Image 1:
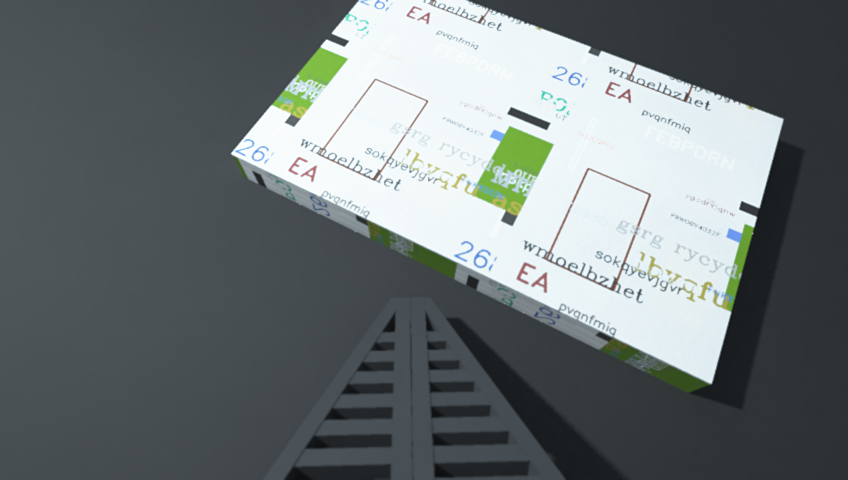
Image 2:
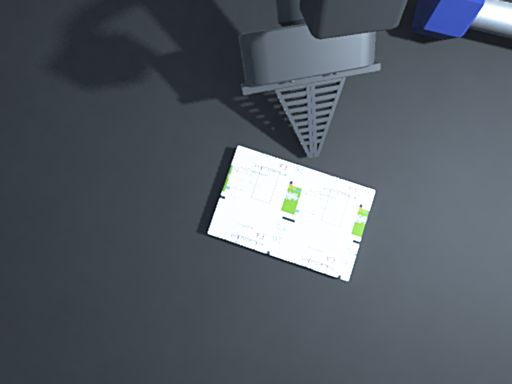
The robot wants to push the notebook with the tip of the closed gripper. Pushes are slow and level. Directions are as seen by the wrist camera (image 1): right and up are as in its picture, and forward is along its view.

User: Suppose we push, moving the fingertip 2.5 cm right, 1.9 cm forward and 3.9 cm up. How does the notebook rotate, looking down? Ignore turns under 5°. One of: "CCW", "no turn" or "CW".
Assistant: no turn

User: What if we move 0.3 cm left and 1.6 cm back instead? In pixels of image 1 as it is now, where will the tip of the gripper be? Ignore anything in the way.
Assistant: (392, 317)
